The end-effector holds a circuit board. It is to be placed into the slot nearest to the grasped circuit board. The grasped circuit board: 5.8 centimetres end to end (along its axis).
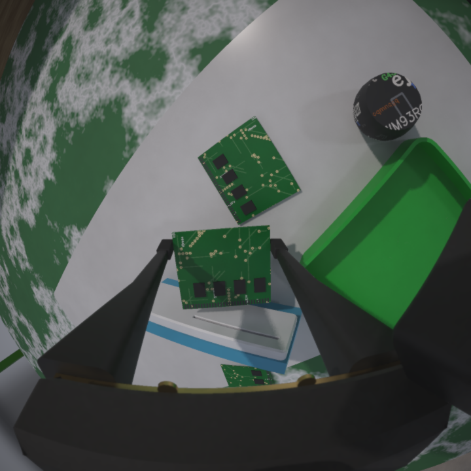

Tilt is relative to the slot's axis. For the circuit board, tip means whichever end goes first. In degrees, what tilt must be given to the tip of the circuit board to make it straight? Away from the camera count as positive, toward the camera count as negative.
+3.7°

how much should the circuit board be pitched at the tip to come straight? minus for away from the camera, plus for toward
-3.7°

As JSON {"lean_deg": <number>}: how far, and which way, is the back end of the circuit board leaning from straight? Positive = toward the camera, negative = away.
{"lean_deg": -3.7}

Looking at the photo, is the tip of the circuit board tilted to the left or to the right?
To the right.

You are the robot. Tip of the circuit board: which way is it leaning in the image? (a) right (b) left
a

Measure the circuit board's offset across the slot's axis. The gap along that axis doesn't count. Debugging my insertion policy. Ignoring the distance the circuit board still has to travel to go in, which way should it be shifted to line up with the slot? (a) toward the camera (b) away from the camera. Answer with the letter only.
a

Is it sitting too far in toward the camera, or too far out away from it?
Too far out away from it

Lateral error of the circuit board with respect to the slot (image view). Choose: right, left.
Left

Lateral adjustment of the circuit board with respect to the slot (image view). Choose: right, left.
Right

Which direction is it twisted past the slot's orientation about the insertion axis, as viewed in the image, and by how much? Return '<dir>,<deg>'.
counterclockwise,25.5
